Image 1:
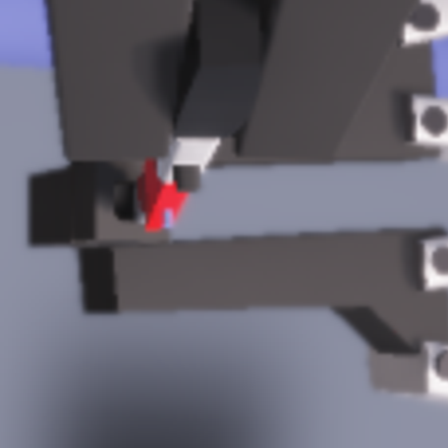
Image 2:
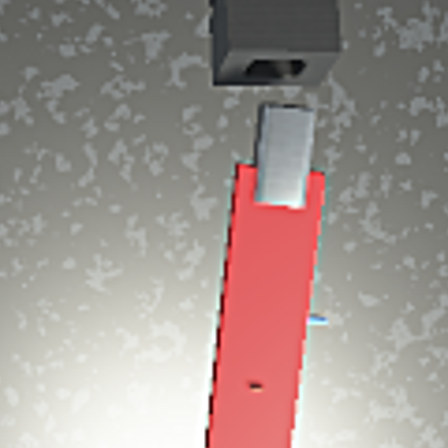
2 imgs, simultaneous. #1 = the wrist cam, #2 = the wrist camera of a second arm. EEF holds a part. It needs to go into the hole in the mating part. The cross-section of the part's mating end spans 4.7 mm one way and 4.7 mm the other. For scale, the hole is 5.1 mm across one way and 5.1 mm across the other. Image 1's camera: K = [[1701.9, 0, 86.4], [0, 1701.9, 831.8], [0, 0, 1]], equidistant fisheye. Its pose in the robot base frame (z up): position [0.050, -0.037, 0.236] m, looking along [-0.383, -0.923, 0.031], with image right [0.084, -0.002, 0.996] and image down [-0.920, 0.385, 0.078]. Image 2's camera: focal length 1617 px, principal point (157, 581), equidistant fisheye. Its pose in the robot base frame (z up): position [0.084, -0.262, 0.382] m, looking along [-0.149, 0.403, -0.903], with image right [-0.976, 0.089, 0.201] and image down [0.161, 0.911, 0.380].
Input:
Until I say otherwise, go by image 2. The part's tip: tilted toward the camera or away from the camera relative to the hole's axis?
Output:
Toward
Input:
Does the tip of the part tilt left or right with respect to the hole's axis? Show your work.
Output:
Tip at (287, 106)
30 mm back along its center line: (249, 430)
If it were straight, that would be at (305, 443)
The difference has a component of 56.7 px left
At about 11.26 px/mm, that's 56.7 / 11.26 = 5.0 mm
Its rear end leans asin(5.0 / 30) = 10° that way, so its tip points right
Answer: Right
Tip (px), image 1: (153, 204)
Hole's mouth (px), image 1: (134, 200)
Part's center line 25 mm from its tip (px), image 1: (169, 166)
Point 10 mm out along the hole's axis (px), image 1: (171, 195)
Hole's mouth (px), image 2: (275, 69)
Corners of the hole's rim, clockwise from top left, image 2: (252, 59), (309, 60), (298, 78), (242, 77)
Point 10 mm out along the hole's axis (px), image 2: (281, 176)
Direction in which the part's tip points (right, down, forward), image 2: [0.10, -0.93, -0.36]
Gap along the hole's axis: 3.7 mm
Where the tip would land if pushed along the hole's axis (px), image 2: (285, 66)
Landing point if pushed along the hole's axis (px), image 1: (140, 206)
